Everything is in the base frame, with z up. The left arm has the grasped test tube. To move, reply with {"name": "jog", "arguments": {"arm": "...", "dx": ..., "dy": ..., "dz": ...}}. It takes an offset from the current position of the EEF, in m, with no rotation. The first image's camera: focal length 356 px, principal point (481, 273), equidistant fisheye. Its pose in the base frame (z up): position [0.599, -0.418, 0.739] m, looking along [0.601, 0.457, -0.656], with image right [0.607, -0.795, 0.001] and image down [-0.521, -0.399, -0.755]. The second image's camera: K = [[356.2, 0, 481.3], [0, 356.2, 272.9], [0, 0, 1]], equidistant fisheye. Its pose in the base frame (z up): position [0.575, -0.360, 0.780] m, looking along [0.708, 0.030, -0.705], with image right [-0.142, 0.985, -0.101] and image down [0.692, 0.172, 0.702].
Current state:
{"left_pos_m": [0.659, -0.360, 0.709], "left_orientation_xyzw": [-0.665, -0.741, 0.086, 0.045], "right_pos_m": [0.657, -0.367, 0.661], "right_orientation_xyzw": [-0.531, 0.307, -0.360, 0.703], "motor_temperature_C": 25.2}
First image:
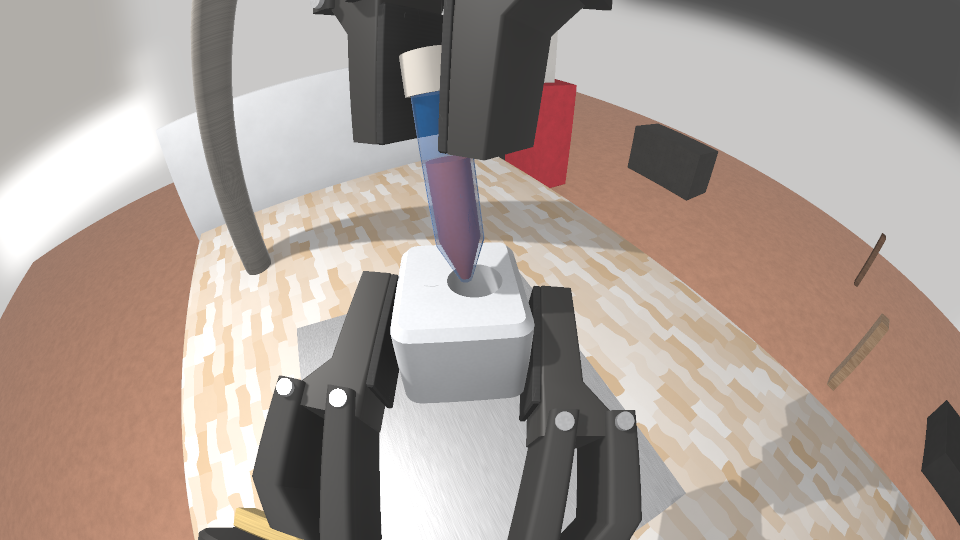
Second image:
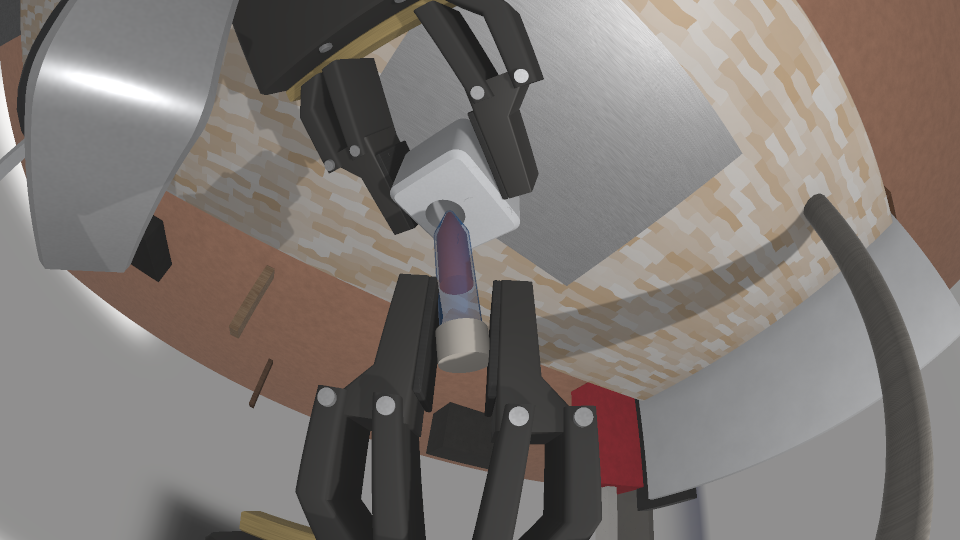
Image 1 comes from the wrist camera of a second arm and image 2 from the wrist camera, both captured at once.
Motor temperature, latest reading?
25.2 C
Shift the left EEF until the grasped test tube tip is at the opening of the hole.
{"name": "jog", "arguments": {"arm": "left", "dx": 0.002, "dy": -0.001, "dz": 0.000}}
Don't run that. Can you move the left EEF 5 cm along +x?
{"name": "jog", "arguments": {"arm": "left", "dx": 0.050, "dy": 0.000, "dz": 0.000}}
